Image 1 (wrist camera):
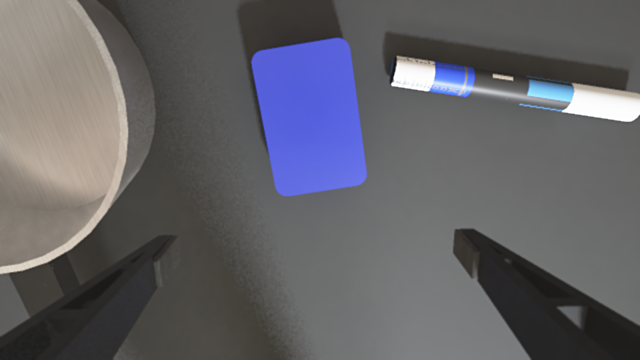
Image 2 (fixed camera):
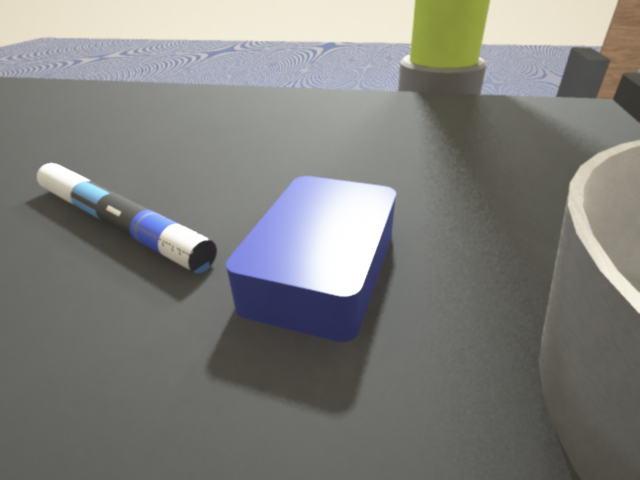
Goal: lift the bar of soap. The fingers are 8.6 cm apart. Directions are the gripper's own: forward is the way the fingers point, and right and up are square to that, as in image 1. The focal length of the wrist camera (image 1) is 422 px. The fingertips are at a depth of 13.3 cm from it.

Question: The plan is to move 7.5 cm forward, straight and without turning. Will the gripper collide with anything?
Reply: No.
